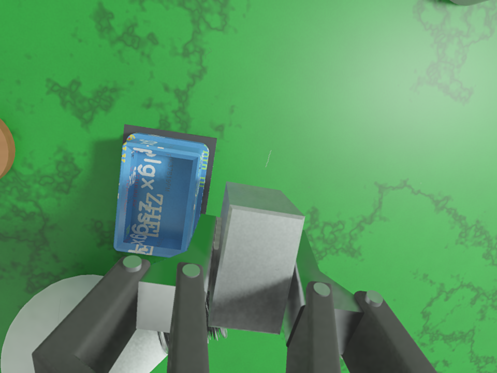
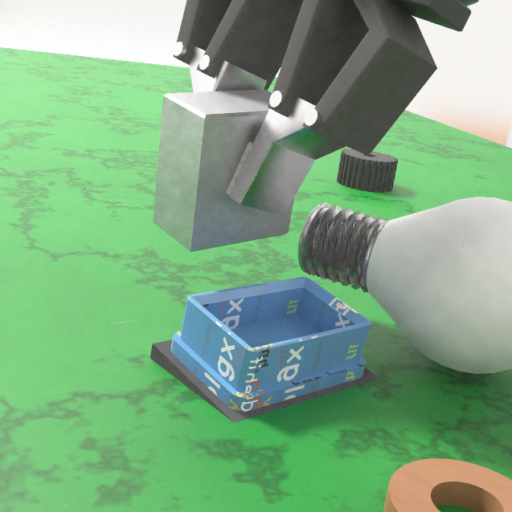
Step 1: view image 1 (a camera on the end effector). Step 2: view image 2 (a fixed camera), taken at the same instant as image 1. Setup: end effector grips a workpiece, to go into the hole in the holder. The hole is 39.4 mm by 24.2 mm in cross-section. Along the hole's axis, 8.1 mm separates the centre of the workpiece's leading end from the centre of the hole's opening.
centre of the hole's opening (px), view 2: (281, 309)
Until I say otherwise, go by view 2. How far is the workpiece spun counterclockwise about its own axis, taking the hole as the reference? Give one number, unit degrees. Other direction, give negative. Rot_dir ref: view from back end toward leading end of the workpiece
-1
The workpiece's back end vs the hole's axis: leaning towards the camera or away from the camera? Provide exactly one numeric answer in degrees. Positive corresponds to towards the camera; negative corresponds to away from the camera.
2
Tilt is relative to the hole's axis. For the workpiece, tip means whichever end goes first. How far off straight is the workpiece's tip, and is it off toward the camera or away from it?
2°, away from the camera
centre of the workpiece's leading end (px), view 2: (221, 229)
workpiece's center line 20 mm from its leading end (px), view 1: (249, 247)
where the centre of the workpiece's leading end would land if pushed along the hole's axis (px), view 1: (244, 223)
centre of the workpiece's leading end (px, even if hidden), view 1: (245, 230)
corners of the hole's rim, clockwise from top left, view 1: (130, 151), (192, 161), (180, 252), (121, 244)
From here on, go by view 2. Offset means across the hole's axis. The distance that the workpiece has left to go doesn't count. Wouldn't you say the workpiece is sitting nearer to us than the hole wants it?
No
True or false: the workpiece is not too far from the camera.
False
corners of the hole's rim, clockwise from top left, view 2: (201, 299), (305, 281), (358, 319), (253, 342)
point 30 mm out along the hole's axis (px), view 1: (138, 230)
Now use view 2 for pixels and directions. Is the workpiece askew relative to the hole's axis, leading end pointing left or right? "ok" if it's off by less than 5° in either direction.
ok
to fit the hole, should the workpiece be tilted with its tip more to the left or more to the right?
left
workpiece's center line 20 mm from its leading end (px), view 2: (229, 169)
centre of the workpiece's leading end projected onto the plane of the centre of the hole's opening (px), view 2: (216, 253)
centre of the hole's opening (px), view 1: (156, 203)
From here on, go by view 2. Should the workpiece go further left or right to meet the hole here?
right
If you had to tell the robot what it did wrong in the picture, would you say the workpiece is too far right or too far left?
I'd say it's too far left.
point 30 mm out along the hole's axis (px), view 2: (305, 212)
